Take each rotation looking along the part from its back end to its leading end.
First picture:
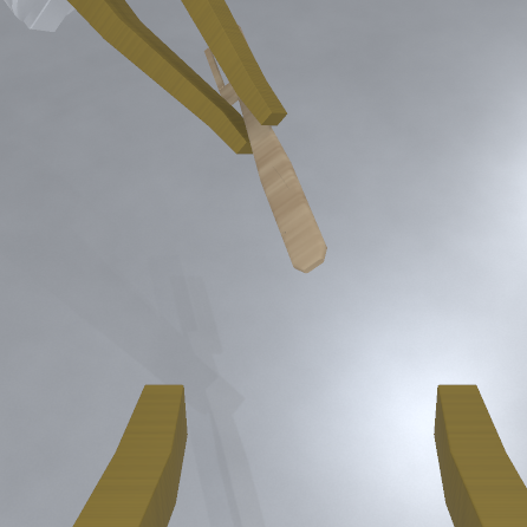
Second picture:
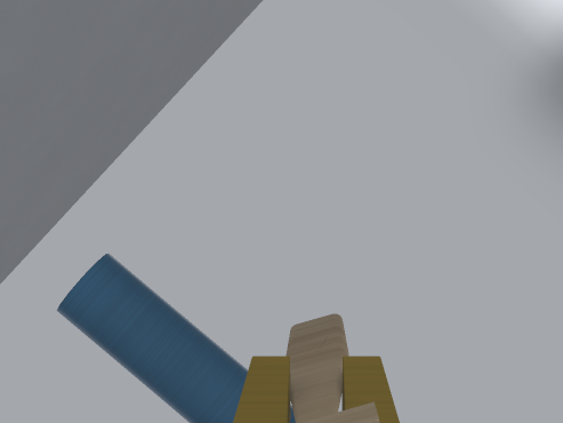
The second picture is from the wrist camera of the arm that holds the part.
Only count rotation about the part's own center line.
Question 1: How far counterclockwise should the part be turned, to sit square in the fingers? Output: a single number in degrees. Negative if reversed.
-16
